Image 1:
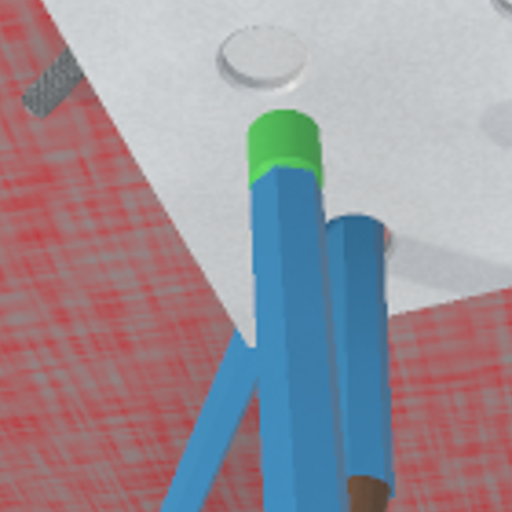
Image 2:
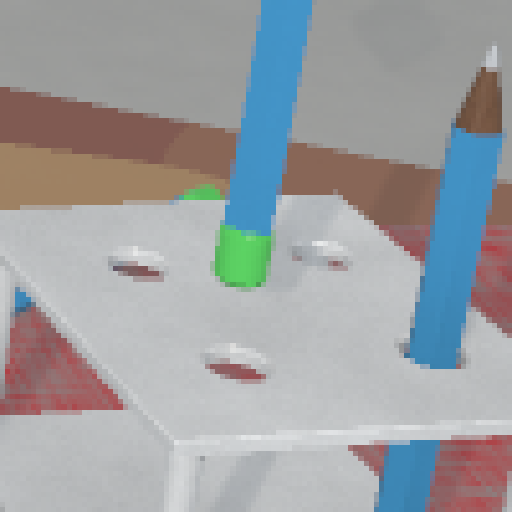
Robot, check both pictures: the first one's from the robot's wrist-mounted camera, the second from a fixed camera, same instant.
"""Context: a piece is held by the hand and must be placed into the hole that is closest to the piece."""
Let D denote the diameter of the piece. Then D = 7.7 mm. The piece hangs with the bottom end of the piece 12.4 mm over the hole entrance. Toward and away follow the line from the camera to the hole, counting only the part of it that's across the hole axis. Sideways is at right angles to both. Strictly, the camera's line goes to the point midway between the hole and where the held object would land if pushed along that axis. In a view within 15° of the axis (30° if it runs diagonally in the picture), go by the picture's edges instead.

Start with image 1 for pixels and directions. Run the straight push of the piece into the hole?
No. Swing the piece's rear end 3° to the left, pivoting on its leading end. Shift the piece 2 mm to the left and 1 mm away from the viewer. Then push it straight in.
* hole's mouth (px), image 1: [263, 62]
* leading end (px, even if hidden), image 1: [283, 129]
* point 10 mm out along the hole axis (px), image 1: [261, 123]
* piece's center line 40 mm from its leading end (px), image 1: [302, 440]
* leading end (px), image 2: [238, 280]
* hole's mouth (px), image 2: [237, 363]
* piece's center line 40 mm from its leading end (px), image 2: [283, 25]
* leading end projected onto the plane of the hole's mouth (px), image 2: [225, 354]
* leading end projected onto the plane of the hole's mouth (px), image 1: [284, 52]
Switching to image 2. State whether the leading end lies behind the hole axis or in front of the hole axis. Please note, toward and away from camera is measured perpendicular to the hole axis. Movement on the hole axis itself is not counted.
behind
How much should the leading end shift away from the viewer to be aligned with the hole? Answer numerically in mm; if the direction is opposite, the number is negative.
-2
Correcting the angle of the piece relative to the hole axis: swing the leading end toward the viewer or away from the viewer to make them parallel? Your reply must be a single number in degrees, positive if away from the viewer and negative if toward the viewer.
+3
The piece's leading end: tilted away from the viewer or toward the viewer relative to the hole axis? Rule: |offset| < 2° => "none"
toward
